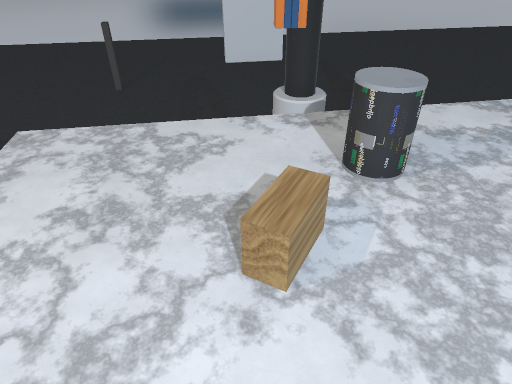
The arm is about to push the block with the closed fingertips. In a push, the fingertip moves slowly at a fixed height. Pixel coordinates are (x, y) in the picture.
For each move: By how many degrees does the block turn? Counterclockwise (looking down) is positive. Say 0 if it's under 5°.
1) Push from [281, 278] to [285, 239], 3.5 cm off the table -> 0
